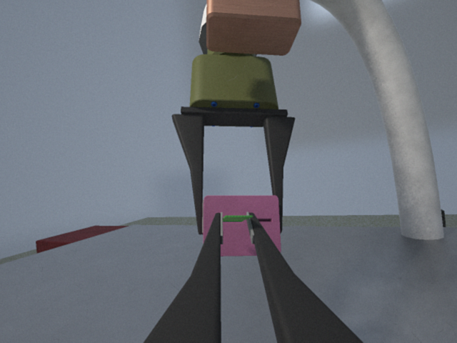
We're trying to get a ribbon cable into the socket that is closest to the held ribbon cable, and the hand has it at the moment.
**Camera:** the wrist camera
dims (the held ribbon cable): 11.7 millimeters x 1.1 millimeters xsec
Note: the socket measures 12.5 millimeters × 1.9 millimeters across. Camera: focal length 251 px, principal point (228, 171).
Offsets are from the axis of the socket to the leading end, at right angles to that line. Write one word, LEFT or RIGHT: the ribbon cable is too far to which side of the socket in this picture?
LEFT
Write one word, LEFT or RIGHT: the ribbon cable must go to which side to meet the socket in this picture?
RIGHT
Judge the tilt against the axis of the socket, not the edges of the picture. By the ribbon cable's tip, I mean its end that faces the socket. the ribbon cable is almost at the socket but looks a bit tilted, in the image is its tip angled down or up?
its tip is angled down.
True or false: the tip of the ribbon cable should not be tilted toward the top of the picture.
False
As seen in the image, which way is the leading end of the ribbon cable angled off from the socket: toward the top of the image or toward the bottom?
bottom
